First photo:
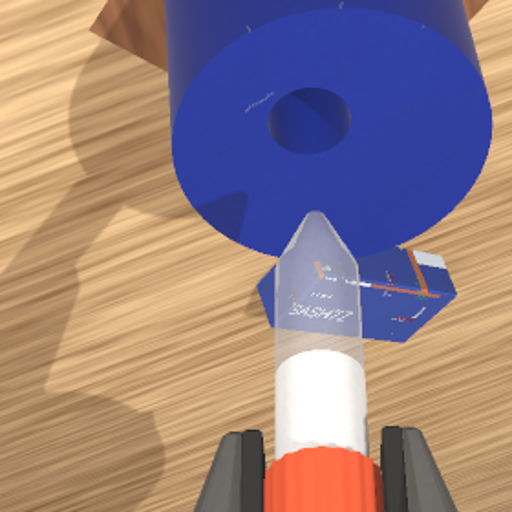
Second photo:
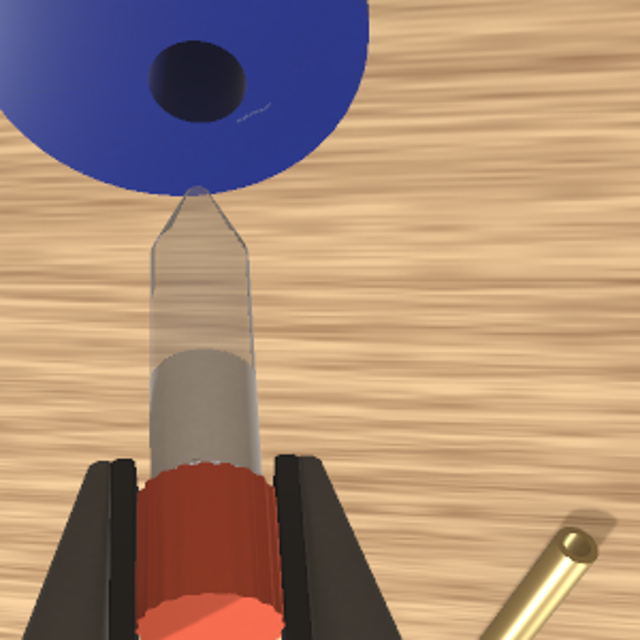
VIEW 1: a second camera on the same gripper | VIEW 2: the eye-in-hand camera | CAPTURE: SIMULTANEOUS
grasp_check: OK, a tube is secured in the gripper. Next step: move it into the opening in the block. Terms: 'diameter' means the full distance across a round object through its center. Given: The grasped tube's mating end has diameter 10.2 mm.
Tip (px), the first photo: (315, 218)
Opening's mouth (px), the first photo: (309, 122)
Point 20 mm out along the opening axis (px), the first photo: (325, 230)
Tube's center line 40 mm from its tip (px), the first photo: (323, 487)
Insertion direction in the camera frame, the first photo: [-0.13, -0.85, 0.50]
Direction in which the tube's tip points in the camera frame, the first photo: [-0.05, -0.85, 0.53]
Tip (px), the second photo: (197, 195)
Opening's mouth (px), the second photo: (197, 83)
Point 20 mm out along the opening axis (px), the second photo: (186, 205)
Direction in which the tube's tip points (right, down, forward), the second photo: [-0.05, -0.85, 0.53]
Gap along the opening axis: 18.0 mm
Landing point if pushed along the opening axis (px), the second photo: (206, 85)
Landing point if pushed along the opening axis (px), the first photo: (301, 120)

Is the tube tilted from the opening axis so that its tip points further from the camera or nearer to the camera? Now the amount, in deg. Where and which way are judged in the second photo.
Nearer, 1 degree

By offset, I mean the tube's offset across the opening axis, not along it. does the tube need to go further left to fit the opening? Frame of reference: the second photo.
yes

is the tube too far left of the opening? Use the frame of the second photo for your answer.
no

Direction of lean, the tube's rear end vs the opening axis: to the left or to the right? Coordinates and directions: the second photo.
Right

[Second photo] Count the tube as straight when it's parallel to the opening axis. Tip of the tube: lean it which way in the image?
Right

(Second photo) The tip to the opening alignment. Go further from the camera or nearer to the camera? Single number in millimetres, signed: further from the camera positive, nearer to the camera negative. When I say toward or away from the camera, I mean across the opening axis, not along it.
-0.2
